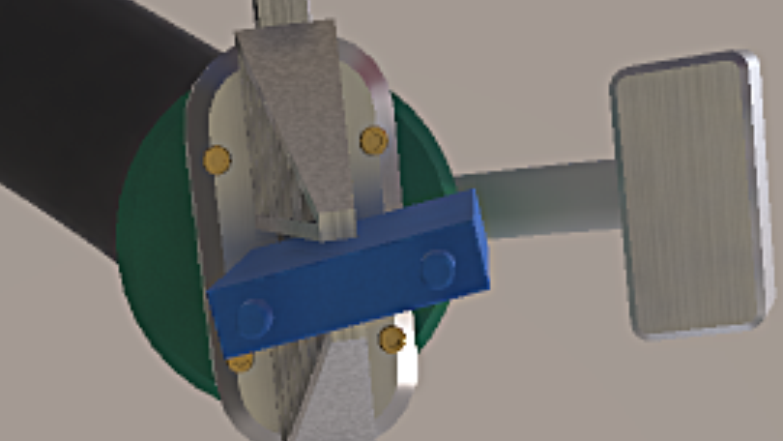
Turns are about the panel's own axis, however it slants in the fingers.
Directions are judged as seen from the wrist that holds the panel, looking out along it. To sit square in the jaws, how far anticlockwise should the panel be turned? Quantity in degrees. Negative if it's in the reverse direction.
+9

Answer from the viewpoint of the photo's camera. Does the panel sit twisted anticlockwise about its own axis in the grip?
yes
